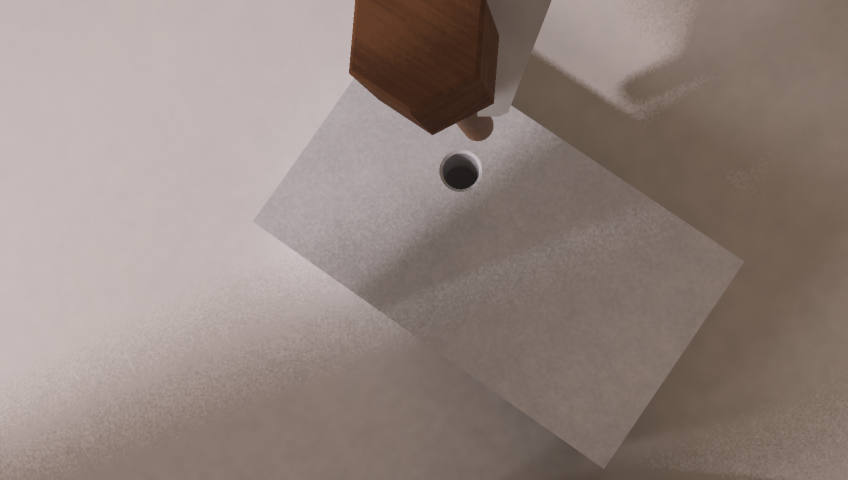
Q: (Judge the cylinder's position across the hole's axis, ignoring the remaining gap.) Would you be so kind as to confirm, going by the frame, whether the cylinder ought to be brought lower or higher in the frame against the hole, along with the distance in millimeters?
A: Lower, 5.4 mm
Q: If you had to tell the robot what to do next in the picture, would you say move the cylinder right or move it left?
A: I'd say move it left.
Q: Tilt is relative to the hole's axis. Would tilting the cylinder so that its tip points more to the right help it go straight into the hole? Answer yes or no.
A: no
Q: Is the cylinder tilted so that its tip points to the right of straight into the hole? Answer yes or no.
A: yes
